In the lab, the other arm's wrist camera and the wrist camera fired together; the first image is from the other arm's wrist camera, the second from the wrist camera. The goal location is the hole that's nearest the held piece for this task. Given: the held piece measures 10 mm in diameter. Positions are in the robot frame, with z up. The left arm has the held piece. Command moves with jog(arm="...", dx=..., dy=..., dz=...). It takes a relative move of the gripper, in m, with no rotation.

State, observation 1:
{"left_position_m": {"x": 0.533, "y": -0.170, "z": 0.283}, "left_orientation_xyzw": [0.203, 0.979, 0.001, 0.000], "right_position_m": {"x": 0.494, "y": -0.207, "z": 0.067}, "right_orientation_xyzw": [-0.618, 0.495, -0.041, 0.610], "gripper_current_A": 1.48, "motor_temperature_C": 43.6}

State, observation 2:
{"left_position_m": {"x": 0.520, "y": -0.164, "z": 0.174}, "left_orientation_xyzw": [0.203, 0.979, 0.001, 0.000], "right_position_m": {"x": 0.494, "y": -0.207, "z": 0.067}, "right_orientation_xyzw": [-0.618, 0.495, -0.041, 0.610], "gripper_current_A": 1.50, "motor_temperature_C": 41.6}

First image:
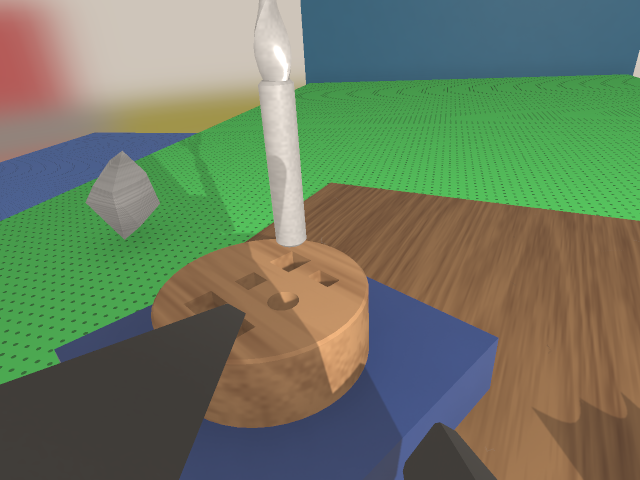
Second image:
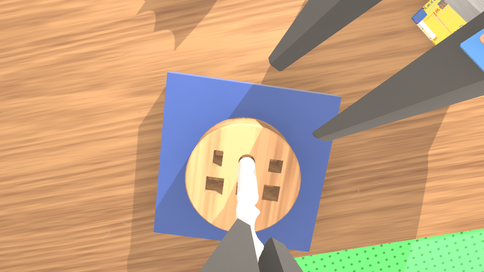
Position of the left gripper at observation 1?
{"x": 0.533, "y": -0.170, "z": 0.283}
